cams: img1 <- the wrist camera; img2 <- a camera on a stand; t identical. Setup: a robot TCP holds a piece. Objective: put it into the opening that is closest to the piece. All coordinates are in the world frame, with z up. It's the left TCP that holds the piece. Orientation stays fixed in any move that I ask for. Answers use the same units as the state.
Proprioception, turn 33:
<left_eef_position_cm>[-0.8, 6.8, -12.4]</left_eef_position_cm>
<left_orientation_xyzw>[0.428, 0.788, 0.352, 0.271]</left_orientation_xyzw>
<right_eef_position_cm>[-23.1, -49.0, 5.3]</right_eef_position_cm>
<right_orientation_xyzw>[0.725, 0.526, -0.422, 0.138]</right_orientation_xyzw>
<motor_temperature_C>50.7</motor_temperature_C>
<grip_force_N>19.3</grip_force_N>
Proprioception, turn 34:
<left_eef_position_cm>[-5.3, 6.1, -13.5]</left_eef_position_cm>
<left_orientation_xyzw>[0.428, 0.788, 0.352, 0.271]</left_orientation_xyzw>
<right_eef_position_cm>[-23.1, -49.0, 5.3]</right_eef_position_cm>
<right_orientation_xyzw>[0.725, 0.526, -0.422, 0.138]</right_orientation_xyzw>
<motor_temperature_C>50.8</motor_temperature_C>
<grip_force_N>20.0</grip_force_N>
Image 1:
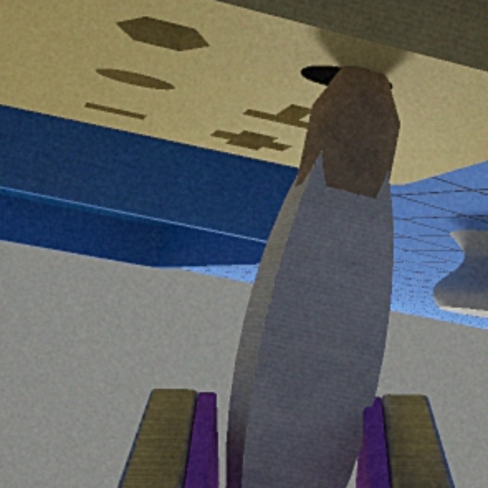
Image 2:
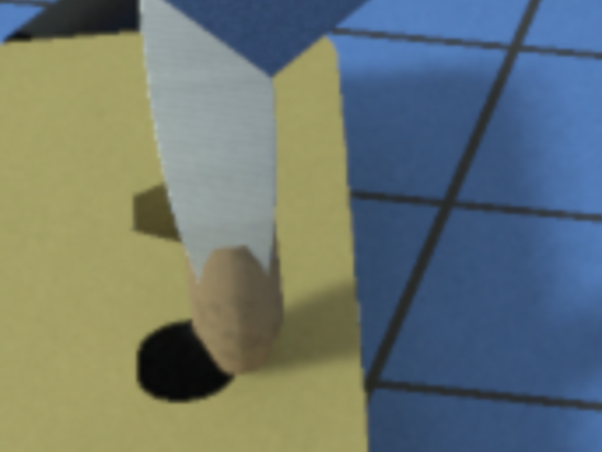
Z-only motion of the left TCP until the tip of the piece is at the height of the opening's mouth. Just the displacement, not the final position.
[0.0, 0.0, 0.0]
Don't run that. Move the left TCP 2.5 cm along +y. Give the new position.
[-5.3, 8.6, -13.5]
